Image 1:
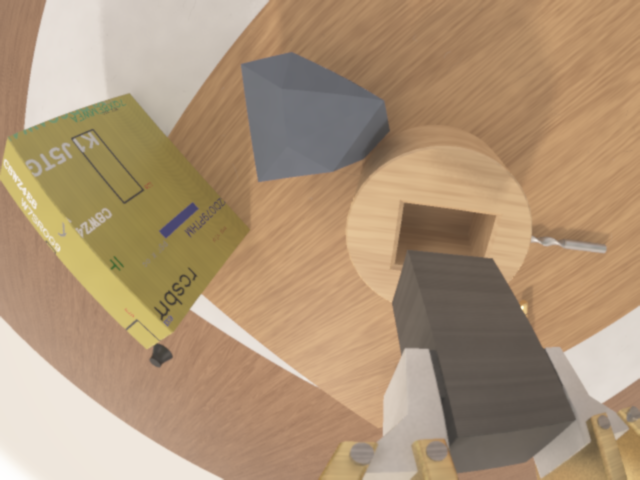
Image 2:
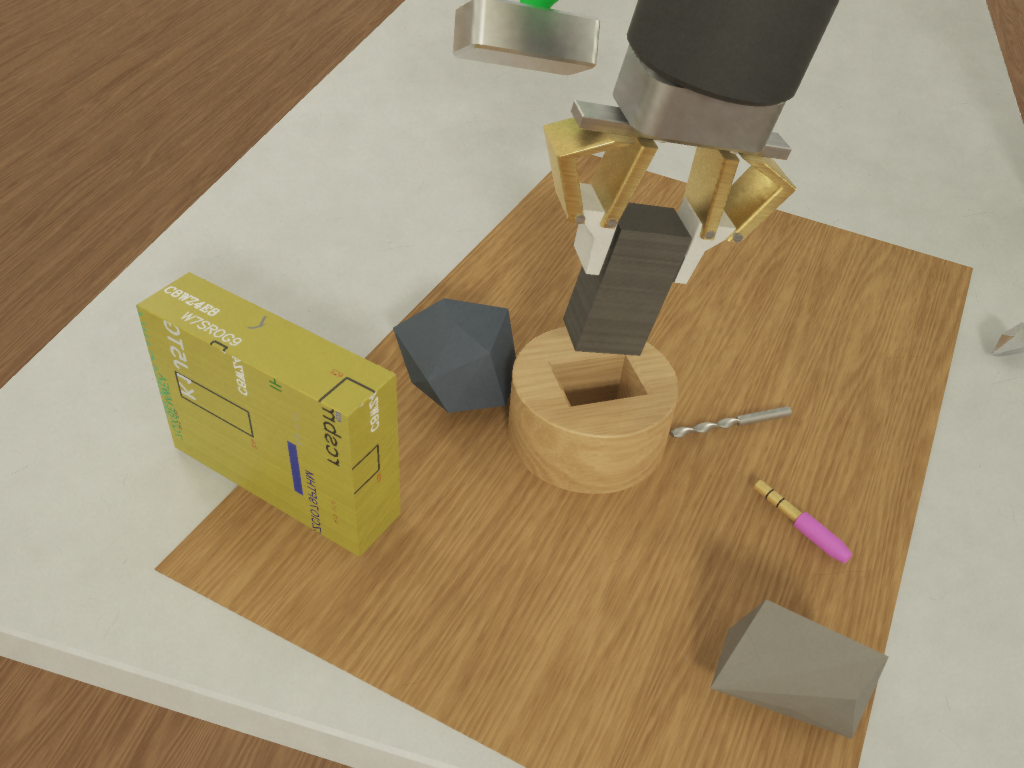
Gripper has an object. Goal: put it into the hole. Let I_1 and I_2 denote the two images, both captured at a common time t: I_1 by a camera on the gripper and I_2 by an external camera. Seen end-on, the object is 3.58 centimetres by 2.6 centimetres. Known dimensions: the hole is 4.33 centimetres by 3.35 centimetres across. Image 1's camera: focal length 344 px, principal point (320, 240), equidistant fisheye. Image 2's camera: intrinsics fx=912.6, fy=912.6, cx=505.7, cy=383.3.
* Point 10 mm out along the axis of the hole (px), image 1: (446, 254)
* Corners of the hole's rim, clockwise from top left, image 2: (551, 362), (625, 351), (648, 391), (571, 403)
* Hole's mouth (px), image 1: (444, 243)
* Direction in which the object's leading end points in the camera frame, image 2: [-0.24, 0.74, 0.63]
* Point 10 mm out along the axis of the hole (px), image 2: (601, 362)
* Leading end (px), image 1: (442, 281)
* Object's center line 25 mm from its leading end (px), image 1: (459, 327)

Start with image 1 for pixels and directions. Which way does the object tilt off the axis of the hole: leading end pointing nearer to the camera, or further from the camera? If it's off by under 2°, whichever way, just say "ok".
Nearer

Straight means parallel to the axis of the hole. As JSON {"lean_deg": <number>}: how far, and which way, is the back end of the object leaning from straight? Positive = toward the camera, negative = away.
{"lean_deg": -4}
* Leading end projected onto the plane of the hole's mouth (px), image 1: (437, 243)
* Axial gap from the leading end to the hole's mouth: 28.5 mm
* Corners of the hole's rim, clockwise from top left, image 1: (403, 204), (497, 217), (479, 277), (394, 266)

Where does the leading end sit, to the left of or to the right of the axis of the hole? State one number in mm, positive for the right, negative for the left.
-3.3

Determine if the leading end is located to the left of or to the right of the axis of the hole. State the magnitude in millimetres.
3.3 mm left
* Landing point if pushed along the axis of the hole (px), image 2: (594, 378)

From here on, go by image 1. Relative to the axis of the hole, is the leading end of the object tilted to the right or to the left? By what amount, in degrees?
10° left
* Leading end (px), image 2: (601, 337)
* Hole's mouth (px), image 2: (599, 376)
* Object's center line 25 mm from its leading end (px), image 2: (616, 298)
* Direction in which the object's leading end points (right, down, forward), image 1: [0.03, -0.54, 0.84]

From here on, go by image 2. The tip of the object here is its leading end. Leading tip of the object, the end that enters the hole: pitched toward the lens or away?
Toward the lens

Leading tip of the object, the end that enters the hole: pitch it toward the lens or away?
Away
